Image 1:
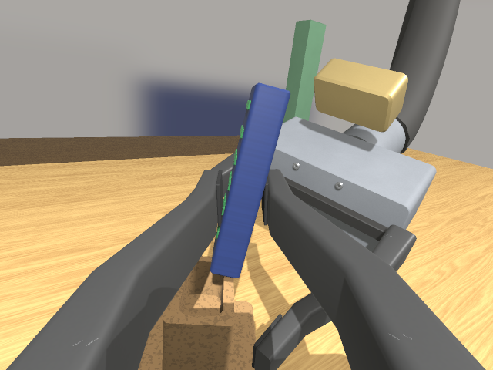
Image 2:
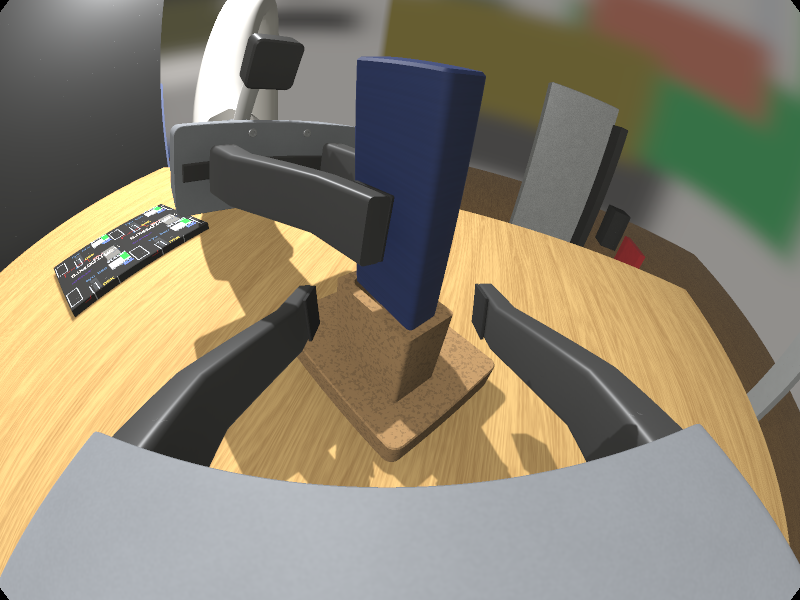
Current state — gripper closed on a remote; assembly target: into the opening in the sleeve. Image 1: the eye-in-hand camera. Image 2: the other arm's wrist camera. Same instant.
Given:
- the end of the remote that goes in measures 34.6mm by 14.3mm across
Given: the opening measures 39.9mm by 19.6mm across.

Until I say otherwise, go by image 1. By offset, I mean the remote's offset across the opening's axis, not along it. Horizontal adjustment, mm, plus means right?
-9.7 mm
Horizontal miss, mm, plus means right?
9.7 mm
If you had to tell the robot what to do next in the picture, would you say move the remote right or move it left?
I'd say move it left.
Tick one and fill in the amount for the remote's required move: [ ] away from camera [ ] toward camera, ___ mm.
Toward camera, 9.6 mm
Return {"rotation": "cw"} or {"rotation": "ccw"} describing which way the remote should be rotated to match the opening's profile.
{"rotation": "ccw"}
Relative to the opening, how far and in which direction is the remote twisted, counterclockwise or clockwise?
It's twisted 1.7° clockwise.
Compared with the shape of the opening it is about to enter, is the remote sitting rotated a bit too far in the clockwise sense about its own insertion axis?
Yes
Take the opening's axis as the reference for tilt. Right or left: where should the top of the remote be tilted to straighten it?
left
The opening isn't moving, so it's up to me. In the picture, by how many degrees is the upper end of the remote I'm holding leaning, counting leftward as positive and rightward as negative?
-7.6°
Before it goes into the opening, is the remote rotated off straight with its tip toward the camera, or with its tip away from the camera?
It's rotated with its tip toward the camera.
